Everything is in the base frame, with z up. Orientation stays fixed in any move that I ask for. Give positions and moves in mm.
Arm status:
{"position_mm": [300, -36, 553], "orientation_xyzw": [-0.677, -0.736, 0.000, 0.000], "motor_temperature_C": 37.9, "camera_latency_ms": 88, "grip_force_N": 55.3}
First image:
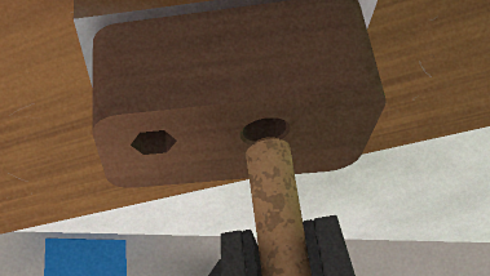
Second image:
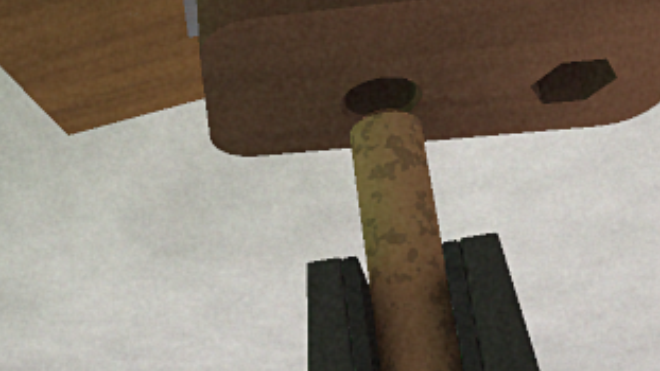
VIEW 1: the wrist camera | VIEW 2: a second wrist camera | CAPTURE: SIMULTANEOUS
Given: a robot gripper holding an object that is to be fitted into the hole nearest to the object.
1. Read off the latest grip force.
55.3 N
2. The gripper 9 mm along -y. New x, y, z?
[300, -45, 553]
